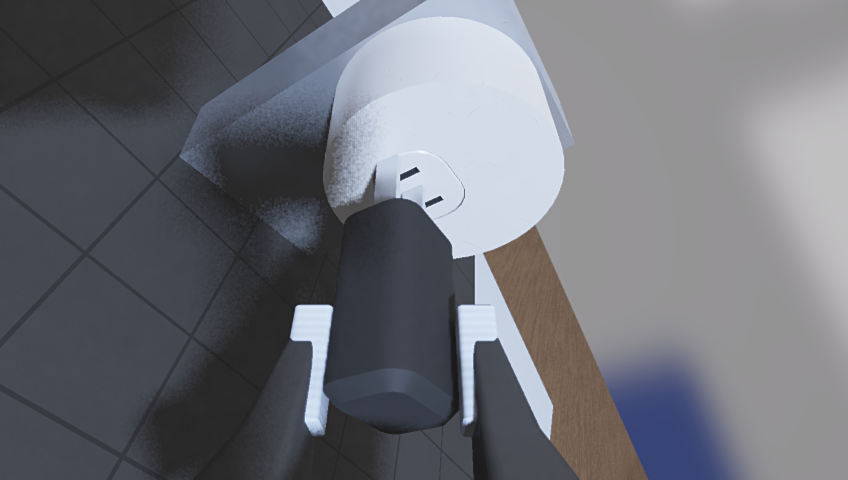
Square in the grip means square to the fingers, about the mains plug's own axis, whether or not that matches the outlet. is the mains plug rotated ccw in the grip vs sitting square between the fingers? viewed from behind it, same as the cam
yes
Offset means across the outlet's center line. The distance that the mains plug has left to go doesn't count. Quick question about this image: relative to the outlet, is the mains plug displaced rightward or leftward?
It's displaced leftward.
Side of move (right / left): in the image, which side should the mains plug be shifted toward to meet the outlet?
Right
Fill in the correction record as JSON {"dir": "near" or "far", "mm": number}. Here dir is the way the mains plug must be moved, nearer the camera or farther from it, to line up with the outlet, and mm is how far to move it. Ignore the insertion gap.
{"dir": "far", "mm": 5.3}
